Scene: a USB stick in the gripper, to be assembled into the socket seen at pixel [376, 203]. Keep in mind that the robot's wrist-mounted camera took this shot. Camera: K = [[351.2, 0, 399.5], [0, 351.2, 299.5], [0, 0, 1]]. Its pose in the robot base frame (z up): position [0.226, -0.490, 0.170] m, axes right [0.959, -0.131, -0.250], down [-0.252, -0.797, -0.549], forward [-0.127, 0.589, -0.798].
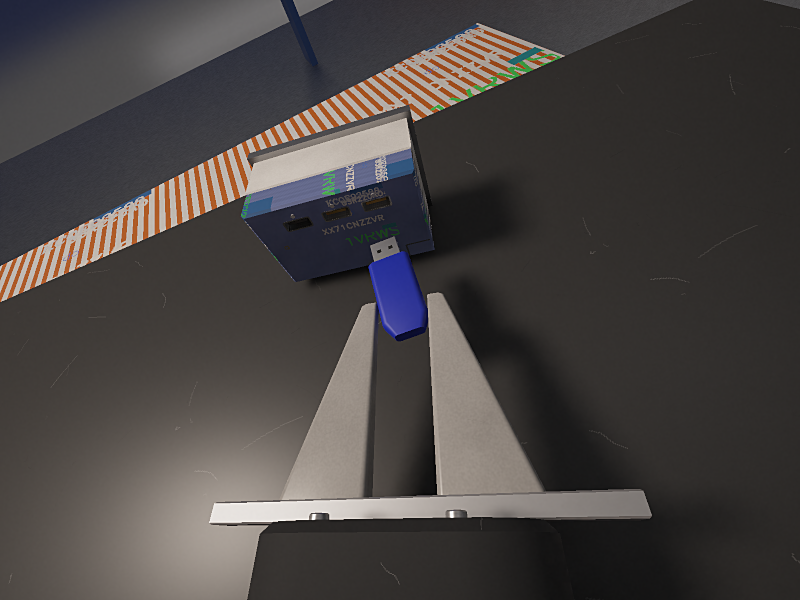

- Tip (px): x=383, y=243
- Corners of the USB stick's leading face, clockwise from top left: x=369, y=245, x=394, y=235, x=397, y=242, x=373, y=251
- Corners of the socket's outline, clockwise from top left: x=362, y=203, x=388, y=196, x=391, y=204, x=365, y=211
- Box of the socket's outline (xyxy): [362, 196, 391, 211]
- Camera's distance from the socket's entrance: 16.8 cm

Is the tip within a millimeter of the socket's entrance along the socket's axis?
No
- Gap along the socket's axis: 16.8 mm
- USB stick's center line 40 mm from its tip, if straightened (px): x=388, y=317
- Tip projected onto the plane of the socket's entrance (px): x=382, y=218

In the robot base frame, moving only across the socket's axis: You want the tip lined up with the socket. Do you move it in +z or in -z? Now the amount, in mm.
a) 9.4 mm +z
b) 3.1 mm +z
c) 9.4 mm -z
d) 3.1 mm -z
a

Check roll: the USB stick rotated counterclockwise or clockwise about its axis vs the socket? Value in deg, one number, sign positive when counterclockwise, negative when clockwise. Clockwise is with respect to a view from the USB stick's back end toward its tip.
+1

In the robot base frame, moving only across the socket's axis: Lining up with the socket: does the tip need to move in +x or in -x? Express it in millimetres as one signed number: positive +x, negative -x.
+0.3

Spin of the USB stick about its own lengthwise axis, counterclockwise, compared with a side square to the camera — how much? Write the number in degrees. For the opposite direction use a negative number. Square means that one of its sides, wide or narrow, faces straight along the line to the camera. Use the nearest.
+6

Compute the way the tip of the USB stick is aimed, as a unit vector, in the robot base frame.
[-0.10, 1.00, 0.01]

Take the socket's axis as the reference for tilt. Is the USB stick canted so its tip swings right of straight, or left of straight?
Left

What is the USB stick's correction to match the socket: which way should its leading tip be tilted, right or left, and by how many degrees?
Right, 9 degrees

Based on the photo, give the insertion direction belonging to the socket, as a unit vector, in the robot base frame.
[0.06, 1.00, 0.00]

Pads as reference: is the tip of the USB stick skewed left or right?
Left

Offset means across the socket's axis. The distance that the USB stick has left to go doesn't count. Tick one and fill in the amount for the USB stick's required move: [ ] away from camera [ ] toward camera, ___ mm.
Toward camera, 9.1 mm

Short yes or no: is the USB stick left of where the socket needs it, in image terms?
No

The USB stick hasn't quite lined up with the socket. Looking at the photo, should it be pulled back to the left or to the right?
It should be pulled back to the left.
